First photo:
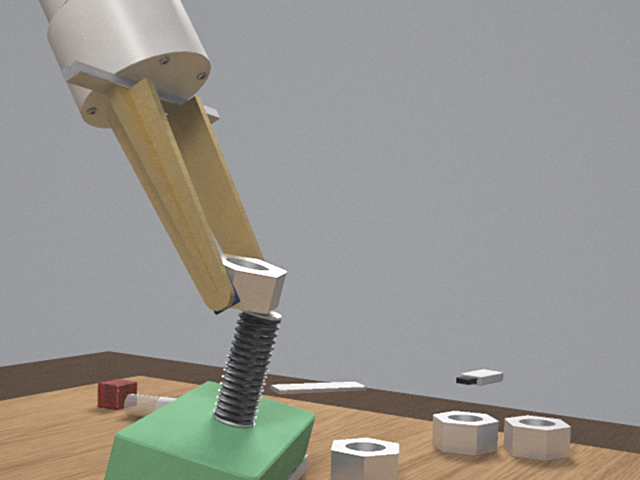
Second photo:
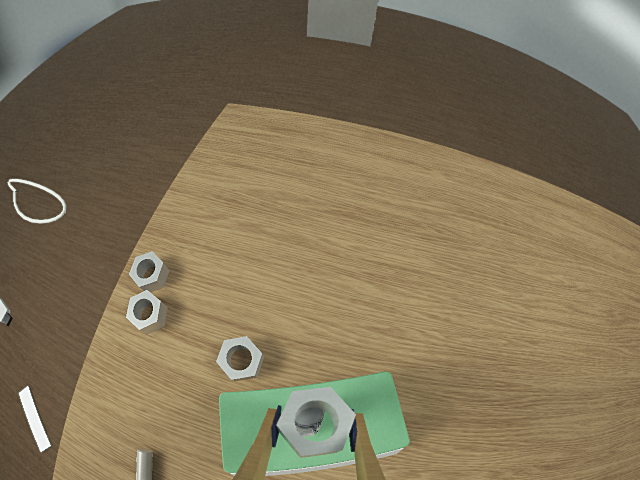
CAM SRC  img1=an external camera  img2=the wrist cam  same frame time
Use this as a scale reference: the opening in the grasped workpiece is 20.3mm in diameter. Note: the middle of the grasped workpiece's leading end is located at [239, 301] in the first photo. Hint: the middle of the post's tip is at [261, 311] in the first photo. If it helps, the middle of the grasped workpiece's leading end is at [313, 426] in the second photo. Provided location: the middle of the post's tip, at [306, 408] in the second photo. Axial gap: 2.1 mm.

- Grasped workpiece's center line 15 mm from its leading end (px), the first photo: [246, 268]
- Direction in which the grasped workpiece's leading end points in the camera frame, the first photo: [-0.24, 0.96, 0.14]
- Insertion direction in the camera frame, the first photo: [-0.25, 0.97, 0.07]
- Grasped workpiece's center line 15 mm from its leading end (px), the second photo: [316, 421]
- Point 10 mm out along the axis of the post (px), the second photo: [305, 404]
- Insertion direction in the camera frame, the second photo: [-0.02, 0.69, 0.72]
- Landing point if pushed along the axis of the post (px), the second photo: [313, 426]
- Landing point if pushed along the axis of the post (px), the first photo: [237, 305]
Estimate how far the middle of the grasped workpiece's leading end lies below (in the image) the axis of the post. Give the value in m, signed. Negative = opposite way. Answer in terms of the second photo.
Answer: 0.0100
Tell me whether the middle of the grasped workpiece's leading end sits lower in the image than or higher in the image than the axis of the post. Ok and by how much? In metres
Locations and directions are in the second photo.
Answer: Lower, 0.0100 m
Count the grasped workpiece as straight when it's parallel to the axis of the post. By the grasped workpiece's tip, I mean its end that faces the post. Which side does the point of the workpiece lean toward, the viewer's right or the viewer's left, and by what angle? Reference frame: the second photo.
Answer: The viewer's left, 3.9°
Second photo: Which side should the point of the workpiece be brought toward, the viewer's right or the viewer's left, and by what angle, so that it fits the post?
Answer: The viewer's right, 3.9°
